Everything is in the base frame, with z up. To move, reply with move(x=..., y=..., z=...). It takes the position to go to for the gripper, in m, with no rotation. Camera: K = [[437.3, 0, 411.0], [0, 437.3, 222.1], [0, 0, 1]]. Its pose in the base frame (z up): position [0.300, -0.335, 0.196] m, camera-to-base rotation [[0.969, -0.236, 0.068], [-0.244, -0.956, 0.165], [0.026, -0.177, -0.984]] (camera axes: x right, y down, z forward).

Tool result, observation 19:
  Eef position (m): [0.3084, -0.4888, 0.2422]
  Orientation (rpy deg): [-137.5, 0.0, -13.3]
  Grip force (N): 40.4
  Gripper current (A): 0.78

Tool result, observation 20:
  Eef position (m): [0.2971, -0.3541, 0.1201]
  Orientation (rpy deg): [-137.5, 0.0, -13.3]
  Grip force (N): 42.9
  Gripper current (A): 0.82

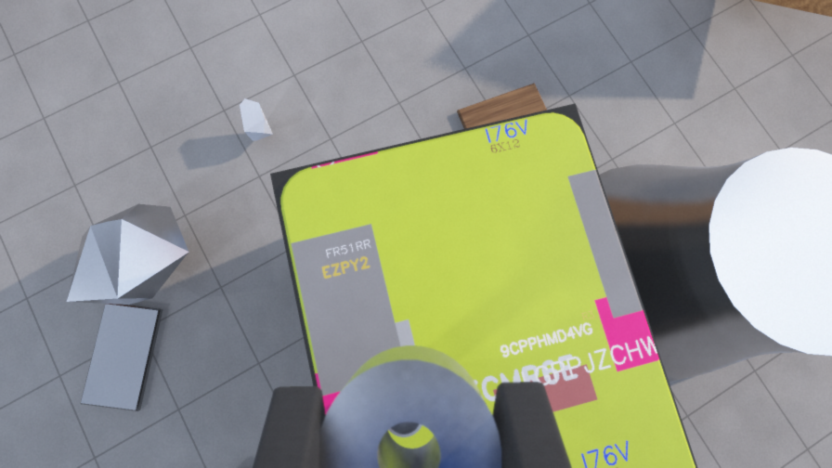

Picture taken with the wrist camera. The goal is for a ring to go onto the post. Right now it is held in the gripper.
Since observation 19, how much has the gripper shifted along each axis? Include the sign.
[-0.0113, 0.1347, -0.1221]

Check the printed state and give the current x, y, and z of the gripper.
[0.2971, -0.3541, 0.1201]

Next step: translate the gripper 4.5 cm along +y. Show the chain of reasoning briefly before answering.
Now at [0.2971, -0.3541, 0.1201]
Move by [0.0000, 0.0450, 0.0000]
x: 0.2971 + 0.0000 = 0.2971
y: -0.3541 + 0.0450 = -0.3091
z: 0.1201 + 0.0000 = 0.1201
=> move(x=0.2971, y=-0.3091, z=0.1201)

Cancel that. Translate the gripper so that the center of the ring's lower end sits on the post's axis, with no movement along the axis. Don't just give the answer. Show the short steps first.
Now at [0.2971, -0.3541, 0.1201]
Move by [-0.0013, 0.0006, 0.0000]
x: 0.2971 - 0.0013 = 0.2958
y: -0.3541 + 0.0006 = -0.3535
z: 0.1201 + 0.0000 = 0.1201
=> move(x=0.2958, y=-0.3535, z=0.1201)
